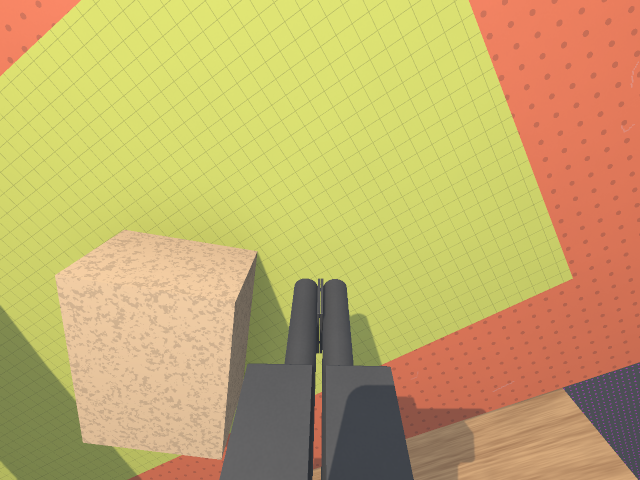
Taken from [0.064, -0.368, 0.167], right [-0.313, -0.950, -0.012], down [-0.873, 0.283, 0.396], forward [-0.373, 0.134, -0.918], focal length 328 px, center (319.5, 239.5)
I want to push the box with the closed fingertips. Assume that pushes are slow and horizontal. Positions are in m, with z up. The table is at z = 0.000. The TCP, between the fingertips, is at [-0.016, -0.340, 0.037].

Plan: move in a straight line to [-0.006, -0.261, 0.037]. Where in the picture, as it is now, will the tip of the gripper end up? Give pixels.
[158, 324]

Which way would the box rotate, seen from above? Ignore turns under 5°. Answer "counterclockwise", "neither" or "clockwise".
counterclockwise

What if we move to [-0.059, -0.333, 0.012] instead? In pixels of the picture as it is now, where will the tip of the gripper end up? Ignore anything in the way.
[332, 335]

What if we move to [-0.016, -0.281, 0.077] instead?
[171, 396]
